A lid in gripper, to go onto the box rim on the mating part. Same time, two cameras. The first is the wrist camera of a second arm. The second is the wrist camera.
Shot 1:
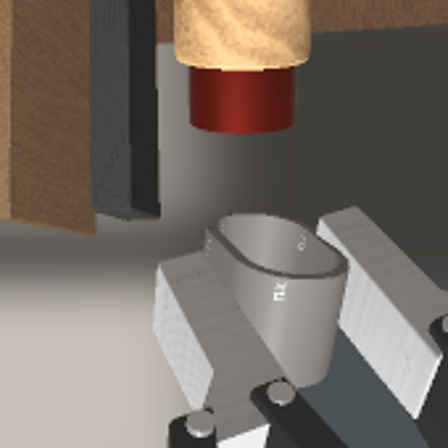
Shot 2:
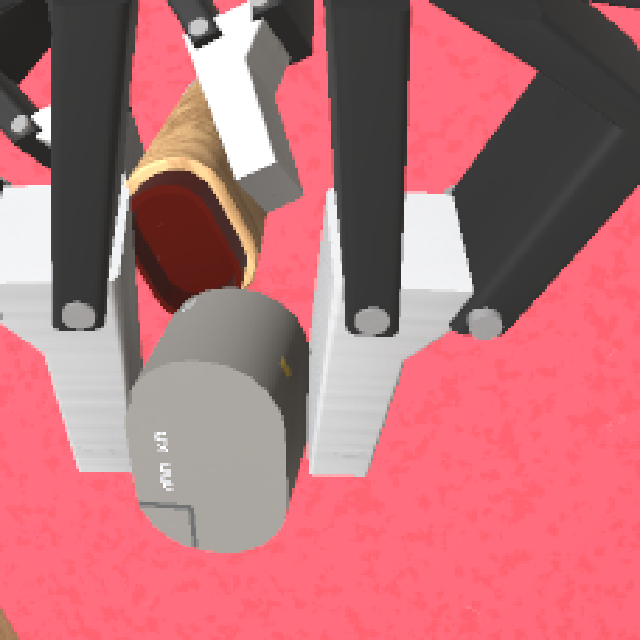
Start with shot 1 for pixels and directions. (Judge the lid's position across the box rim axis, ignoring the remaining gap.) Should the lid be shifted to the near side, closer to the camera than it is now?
Yes
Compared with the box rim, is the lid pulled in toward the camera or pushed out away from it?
Pushed out
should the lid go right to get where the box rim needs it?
no
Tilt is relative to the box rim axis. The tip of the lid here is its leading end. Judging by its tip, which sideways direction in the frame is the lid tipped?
Right
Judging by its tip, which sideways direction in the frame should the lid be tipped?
Left
